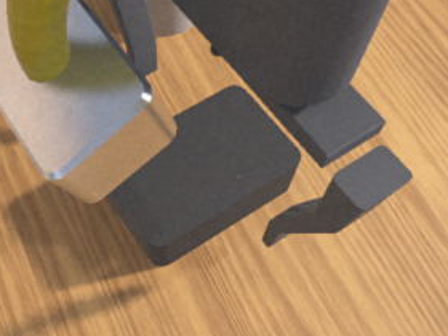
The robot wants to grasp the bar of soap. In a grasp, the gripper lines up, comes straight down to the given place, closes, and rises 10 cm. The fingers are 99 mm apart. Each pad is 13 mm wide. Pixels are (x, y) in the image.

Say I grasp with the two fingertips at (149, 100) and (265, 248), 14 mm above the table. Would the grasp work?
Yes.
